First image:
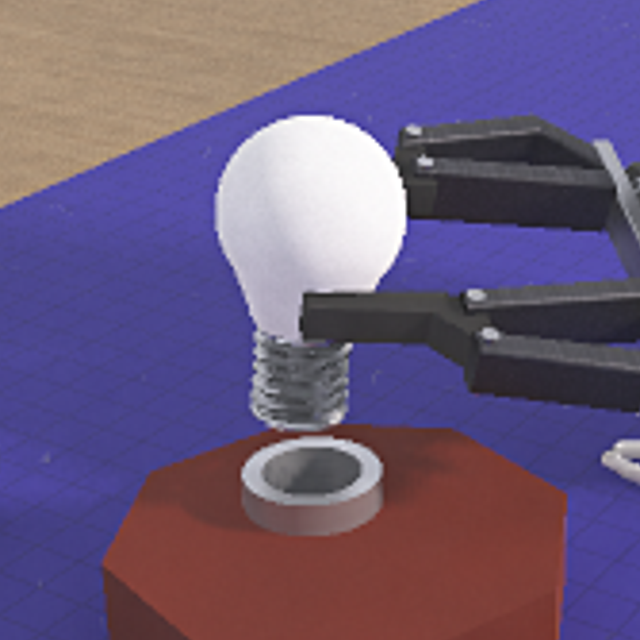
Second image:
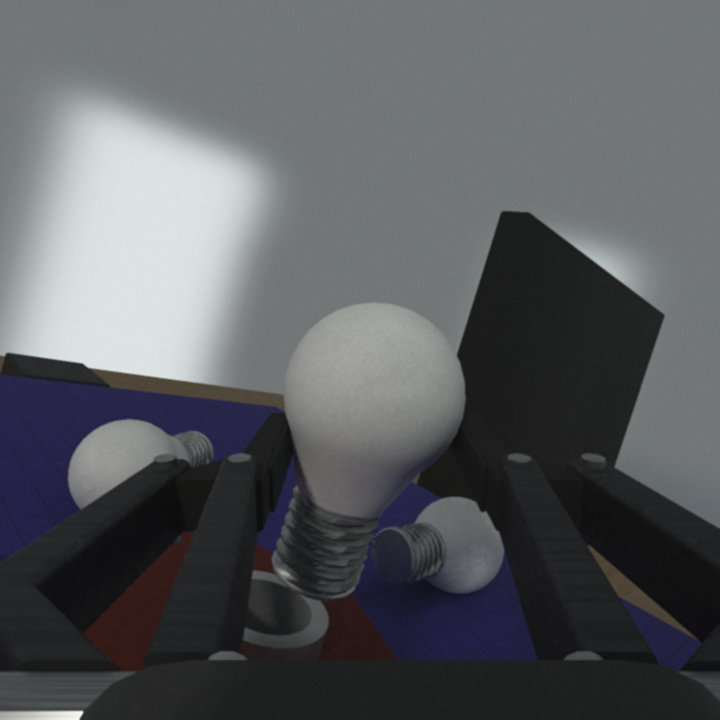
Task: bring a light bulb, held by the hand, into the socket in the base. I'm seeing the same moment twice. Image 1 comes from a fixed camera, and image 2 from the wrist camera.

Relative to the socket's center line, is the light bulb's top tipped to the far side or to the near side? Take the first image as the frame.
Far side
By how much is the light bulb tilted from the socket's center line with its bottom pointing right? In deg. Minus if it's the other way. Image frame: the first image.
-6
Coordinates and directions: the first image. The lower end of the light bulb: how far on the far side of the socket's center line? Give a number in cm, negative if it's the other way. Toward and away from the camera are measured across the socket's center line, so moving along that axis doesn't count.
1.0
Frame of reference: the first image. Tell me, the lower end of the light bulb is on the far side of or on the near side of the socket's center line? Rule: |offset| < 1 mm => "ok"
Far side
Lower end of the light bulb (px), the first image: (298, 412)
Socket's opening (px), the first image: (312, 470)
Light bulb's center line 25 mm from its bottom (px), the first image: (303, 325)
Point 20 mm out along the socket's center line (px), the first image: (309, 402)
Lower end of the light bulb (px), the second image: (313, 573)
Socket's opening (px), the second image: (266, 605)
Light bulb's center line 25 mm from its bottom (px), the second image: (339, 495)
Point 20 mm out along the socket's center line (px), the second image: (286, 539)
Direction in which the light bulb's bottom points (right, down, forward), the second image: [-0.30, 0.94, 0.16]
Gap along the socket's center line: 1.2 cm
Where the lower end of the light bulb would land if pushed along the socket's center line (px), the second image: (302, 612)
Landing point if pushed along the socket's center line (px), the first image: (300, 452)
